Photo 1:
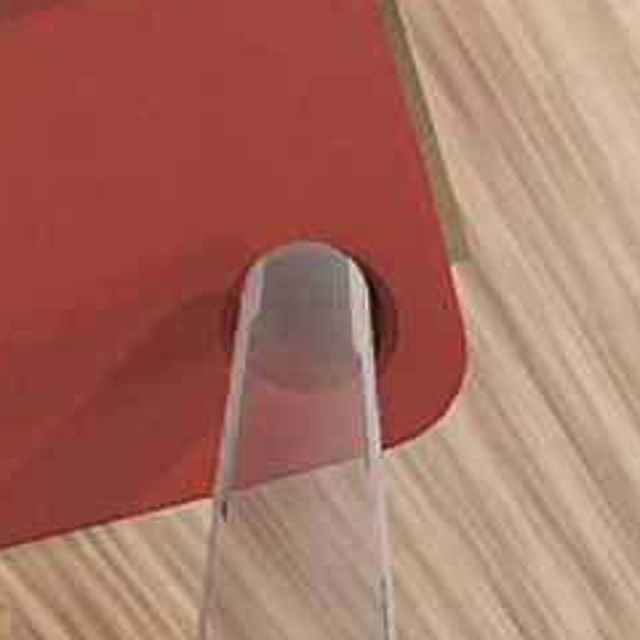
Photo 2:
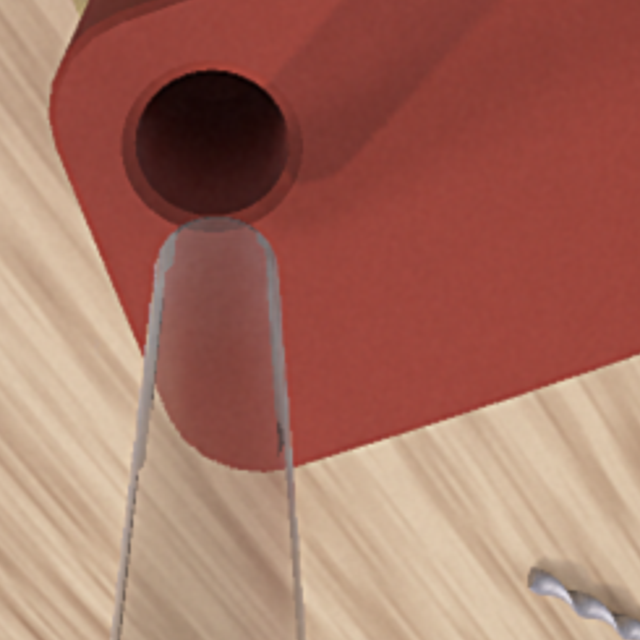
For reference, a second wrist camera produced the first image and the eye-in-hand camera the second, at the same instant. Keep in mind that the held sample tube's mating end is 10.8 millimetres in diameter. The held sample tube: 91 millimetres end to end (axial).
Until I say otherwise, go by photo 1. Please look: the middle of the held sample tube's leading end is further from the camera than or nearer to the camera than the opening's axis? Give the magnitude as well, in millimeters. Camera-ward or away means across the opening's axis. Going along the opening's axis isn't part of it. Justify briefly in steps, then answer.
Photo 1: tip at (305, 297), opening at (308, 329)
Photo 2: tip at (216, 269), opening at (212, 148)
Let g be the gap along the axis, d the offset away from photo 1's camera, and s the offset to the right in photo 1
s ≈ -0.4 mm
In photo 1 it looks -2.7 mm out along the axis: 0.39 g + 0.92 d = -2.7
In photo 2 it looks 10.7 mm out along the axis: 0.32 g - 0.95 d + 0.05 s = 10.7
Solving: g = 11.0 mm, d = -7.6 mm
=> Nearer, 7.6 mm
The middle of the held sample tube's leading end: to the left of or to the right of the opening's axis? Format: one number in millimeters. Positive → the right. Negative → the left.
-0.4
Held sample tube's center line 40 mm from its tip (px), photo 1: (298, 539)
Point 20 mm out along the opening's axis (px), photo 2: (208, 226)
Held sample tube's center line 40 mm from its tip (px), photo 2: (211, 519)
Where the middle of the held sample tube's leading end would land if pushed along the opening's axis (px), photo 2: (217, 223)
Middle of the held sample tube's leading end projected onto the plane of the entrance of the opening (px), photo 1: (306, 253)
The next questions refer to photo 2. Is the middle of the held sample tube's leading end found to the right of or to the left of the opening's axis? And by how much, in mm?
Right, 0.8 mm
